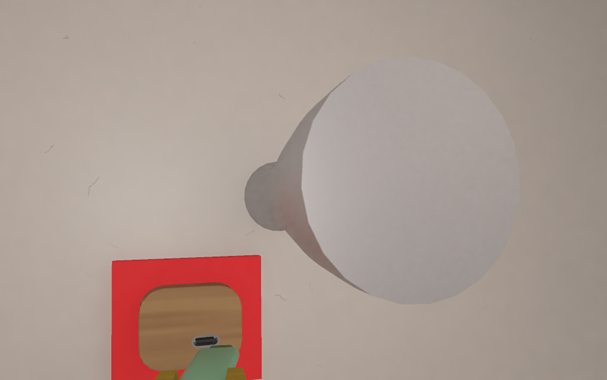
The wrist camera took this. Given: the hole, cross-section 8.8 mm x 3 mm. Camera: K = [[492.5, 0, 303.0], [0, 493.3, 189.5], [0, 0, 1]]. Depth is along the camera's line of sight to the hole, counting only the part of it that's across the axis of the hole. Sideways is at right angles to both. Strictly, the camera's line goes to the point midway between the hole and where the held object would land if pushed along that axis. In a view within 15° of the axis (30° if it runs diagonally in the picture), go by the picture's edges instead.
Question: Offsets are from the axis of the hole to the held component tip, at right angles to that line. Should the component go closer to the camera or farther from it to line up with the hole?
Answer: Closer
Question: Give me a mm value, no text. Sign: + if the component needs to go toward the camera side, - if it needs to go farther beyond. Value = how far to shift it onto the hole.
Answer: 2
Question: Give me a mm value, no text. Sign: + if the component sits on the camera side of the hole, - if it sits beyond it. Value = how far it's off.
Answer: -2
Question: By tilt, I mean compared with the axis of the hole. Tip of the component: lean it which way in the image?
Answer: Left
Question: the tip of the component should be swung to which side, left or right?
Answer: left
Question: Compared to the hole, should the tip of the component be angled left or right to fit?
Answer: Left.
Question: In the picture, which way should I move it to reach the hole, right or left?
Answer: left
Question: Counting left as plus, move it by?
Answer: 4 mm
